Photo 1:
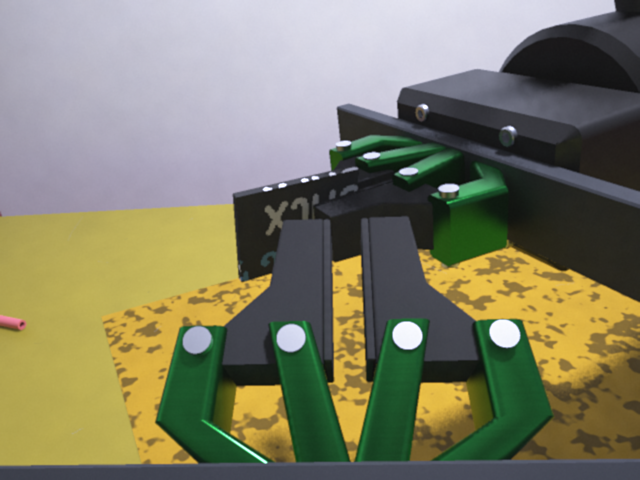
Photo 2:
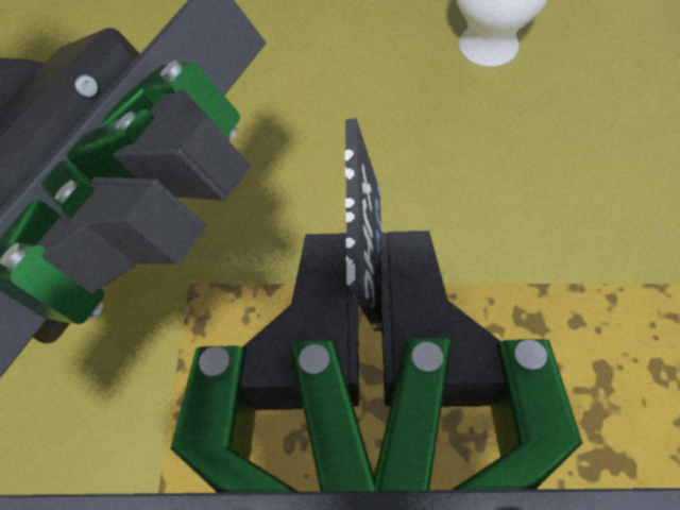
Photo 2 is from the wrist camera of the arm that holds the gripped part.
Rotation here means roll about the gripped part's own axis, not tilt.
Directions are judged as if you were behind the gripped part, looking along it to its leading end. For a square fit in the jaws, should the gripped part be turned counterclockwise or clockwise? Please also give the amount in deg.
10 degrees clockwise

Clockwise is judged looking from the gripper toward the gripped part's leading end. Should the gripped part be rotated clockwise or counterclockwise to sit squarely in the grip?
clockwise

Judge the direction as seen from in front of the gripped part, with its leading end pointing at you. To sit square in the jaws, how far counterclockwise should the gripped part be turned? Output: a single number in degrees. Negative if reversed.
10
